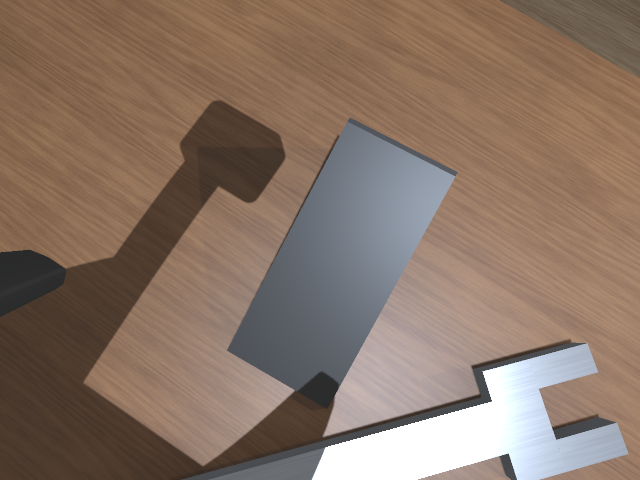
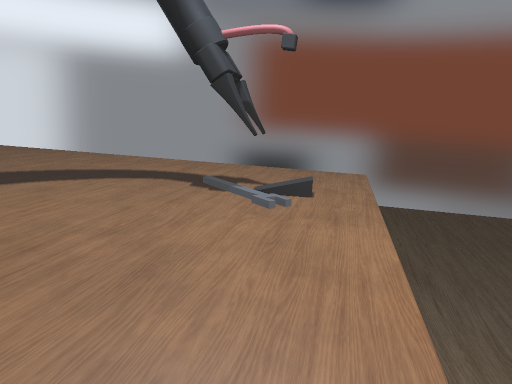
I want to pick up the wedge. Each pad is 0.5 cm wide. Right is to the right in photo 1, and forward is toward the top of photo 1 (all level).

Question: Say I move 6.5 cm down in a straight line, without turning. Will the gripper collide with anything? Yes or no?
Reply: No
